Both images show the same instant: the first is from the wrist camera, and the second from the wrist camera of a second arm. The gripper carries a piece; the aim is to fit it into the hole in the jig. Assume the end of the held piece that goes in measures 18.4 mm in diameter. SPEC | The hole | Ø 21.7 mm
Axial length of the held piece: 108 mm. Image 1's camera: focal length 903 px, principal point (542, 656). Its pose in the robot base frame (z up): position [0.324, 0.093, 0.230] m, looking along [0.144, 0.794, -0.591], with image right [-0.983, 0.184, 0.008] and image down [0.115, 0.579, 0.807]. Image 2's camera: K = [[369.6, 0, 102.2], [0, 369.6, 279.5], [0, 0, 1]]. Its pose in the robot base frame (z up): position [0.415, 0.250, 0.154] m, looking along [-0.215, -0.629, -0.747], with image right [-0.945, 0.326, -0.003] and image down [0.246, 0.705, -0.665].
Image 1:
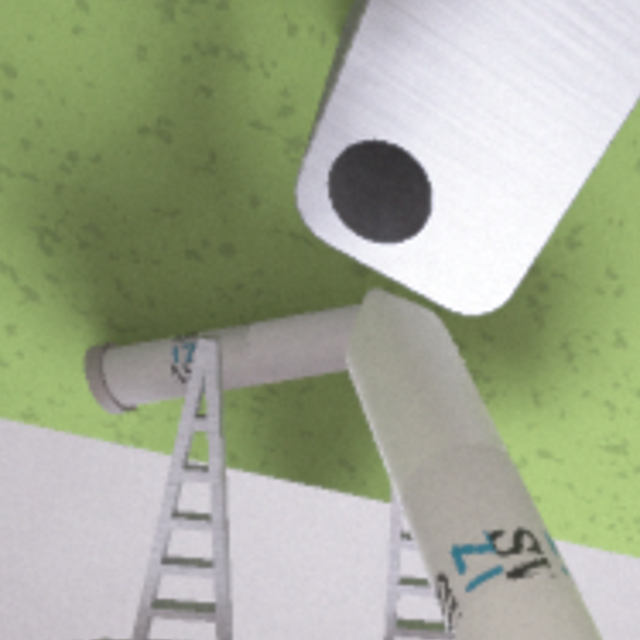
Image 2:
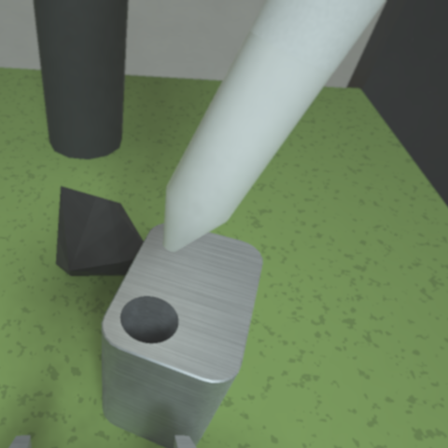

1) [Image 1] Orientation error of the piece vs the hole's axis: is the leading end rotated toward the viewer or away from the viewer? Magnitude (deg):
6° away

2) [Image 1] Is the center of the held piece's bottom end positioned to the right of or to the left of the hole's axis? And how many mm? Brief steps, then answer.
Leading end at (376, 300), hole at (380, 194)
Gap along the axis ≈ 36.9 mm
Pushed straight in, it lands at (393, 198)
Its miss has a component of 13.6 px to the right
Scale that way ≈ 5.02 px/mm
Offset = 13.6 / 5.02 = 2.7 mm
=> 2.7 mm right
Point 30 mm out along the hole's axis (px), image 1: (365, 275)
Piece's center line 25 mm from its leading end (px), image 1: (411, 381)
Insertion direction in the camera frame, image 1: [-0.01, -0.81, 0.59]
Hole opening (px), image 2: (149, 318)
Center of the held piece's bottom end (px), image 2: (169, 246)
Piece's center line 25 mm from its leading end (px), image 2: (214, 173)
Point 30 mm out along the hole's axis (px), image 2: (158, 261)
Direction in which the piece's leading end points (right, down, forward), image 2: [-0.33, 0.66, 0.67]
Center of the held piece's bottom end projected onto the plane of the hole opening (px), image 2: (156, 319)
